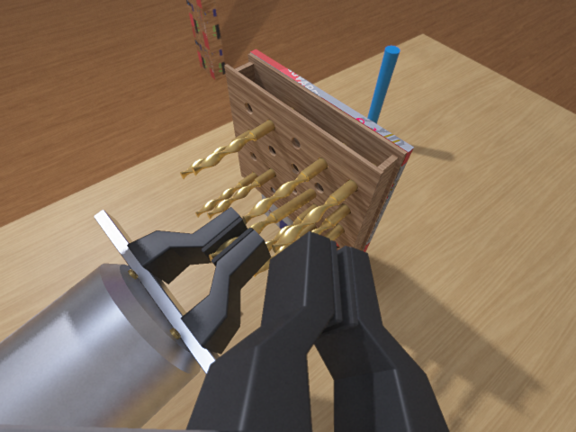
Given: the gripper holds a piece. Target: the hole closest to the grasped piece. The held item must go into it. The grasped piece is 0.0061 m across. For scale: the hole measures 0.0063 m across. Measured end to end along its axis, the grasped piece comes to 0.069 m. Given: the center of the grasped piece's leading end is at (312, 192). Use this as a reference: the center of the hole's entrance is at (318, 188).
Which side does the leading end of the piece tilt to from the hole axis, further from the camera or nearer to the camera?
Further

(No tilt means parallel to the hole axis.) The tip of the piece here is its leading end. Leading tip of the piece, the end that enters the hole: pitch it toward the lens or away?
Toward the lens

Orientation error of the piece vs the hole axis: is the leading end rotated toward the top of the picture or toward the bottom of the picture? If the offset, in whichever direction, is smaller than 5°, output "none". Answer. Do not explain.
none

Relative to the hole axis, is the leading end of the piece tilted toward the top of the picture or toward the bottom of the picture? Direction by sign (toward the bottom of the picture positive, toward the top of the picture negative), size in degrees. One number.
4

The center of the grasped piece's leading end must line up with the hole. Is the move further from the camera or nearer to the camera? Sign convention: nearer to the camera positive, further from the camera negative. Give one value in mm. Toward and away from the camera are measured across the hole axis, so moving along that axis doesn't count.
0.7

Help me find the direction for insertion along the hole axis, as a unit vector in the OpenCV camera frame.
[0.73, -0.56, 0.40]

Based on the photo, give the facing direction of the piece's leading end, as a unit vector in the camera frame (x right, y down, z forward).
[0.70, -0.47, 0.54]

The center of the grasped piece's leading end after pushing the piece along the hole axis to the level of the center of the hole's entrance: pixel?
(318, 188)

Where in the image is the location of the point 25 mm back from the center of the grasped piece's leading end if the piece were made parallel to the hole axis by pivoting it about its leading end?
(280, 218)

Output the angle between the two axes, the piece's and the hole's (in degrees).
10°
